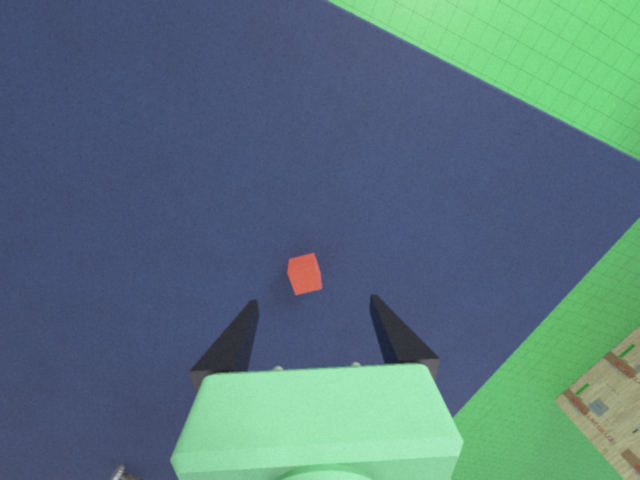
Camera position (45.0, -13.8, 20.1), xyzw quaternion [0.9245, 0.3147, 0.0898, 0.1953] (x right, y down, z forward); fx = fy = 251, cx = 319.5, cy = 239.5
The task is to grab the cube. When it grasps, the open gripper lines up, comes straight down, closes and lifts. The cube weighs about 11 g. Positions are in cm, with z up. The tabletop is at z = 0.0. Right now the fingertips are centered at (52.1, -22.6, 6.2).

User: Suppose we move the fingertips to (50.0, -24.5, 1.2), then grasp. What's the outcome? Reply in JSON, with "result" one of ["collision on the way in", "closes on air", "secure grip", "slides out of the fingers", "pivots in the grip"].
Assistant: {"result": "secure grip"}
